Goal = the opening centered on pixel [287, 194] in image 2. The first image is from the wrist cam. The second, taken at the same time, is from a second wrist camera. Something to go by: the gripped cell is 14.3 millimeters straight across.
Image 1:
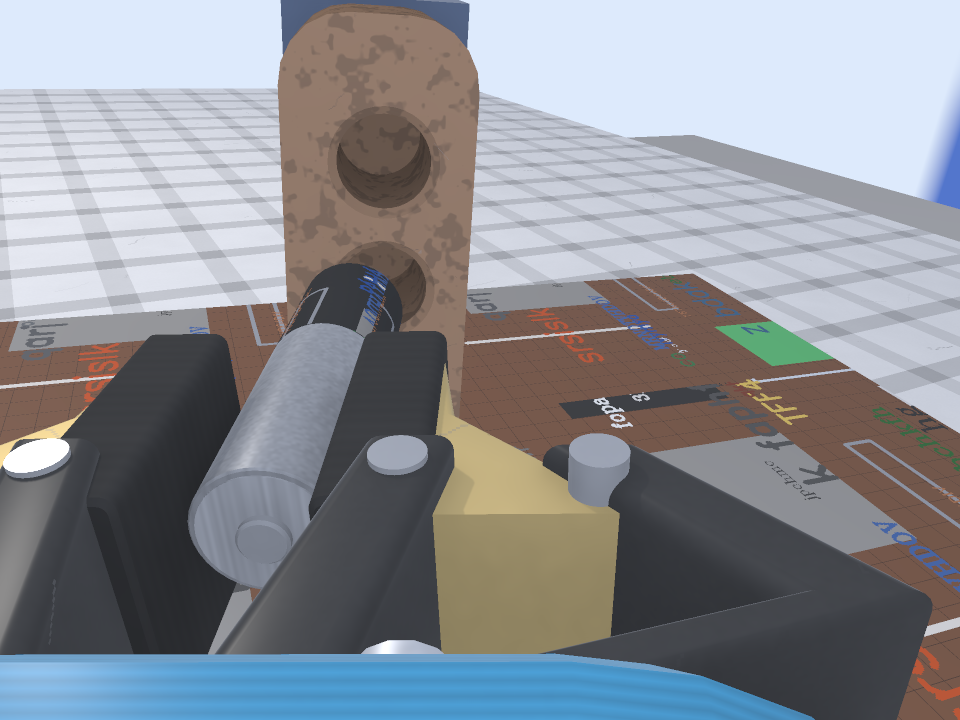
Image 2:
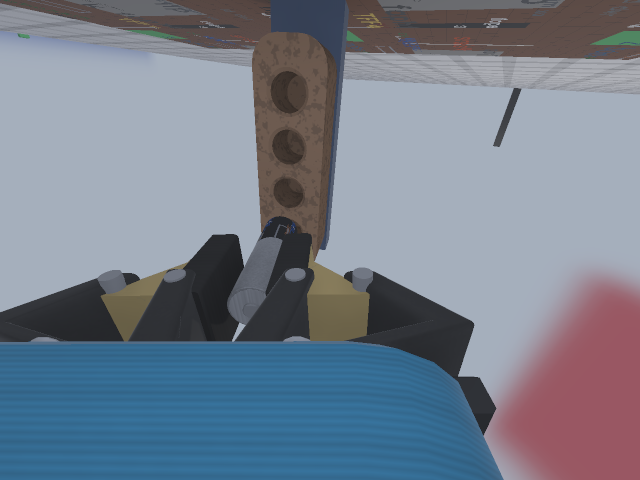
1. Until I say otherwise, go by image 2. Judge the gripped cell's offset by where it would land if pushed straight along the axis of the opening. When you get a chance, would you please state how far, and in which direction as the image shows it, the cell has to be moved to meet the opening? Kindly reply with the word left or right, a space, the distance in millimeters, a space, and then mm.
left 4.6 mm

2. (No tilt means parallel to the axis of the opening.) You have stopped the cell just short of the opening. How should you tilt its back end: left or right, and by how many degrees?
Left, 9°

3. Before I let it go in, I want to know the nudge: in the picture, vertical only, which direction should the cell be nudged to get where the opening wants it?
Up

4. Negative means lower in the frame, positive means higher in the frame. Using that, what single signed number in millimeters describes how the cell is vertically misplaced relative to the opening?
-7.8 mm
